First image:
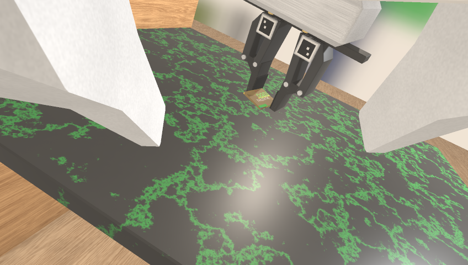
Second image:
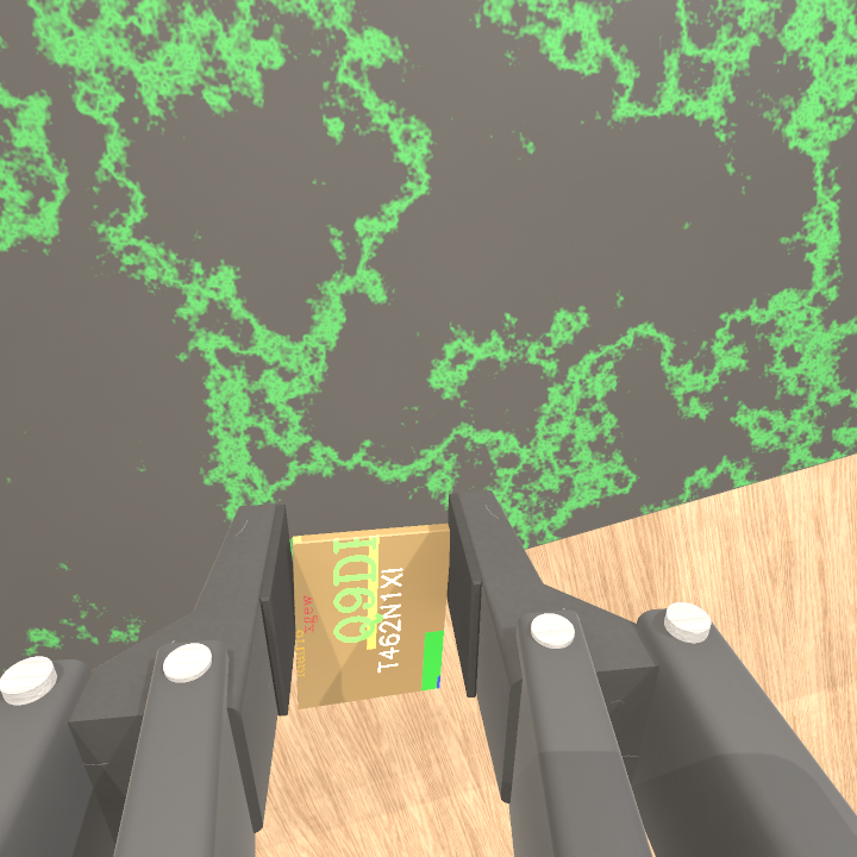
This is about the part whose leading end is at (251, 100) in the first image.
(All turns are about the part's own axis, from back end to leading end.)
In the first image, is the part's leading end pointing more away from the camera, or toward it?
Toward
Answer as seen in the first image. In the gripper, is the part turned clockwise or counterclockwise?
Clockwise
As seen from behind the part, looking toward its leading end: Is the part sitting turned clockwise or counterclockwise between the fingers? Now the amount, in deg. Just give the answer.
Counterclockwise, 7°
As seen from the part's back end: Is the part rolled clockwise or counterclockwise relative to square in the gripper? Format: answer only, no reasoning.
Counterclockwise
